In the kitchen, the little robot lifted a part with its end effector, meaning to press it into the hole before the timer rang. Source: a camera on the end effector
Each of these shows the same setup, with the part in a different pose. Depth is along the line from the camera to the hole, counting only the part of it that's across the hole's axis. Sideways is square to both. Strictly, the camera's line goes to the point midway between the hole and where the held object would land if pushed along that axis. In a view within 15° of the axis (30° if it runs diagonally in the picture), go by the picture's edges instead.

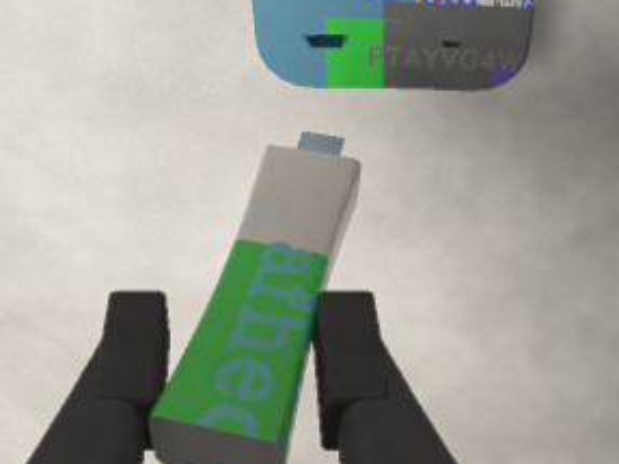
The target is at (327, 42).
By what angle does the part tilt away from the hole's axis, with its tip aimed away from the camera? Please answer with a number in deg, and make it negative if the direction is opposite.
-0.7
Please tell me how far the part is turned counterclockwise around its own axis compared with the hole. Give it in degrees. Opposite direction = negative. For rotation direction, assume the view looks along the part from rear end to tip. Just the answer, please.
-5.4
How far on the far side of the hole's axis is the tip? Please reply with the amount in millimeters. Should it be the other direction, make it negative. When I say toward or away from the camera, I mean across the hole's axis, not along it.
4.7
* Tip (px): (323, 138)
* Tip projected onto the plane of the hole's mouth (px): (328, 63)

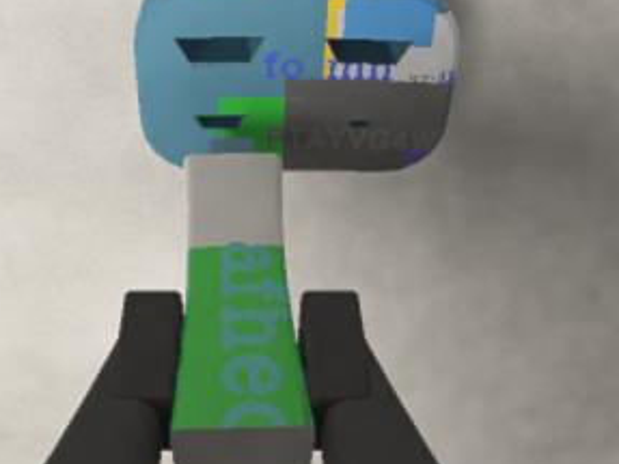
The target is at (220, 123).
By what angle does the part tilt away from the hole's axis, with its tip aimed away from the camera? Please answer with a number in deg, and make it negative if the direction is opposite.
0.8
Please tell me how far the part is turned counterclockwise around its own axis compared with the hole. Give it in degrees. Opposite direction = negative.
0.0
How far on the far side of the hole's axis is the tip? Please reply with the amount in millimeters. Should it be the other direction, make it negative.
1.7
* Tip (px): (231, 142)
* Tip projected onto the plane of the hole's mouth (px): (231, 131)

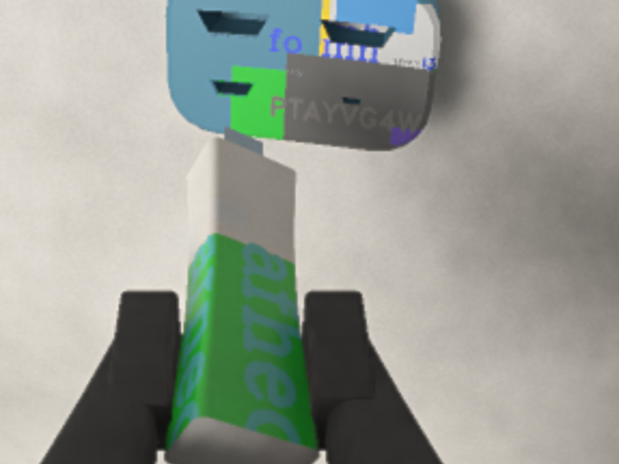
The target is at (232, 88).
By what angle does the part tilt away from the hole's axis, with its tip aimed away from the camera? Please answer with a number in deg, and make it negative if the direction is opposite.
-1.3
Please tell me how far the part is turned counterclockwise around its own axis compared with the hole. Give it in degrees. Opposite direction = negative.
-27.4
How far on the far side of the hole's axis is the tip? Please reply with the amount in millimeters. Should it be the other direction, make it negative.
-5.5
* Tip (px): (241, 137)
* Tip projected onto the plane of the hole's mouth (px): (270, 82)

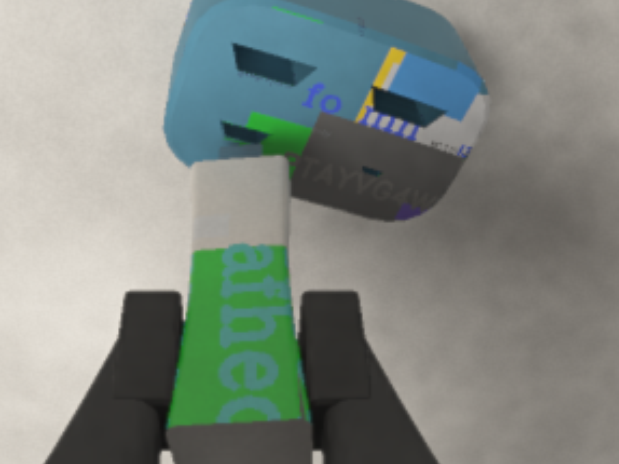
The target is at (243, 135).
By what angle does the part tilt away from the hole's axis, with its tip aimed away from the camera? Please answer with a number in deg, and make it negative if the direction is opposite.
3.2
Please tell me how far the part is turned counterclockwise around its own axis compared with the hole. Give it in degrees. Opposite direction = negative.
22.8
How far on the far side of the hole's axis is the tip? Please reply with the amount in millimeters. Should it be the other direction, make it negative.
1.3
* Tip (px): (241, 149)
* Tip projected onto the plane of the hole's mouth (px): (241, 141)
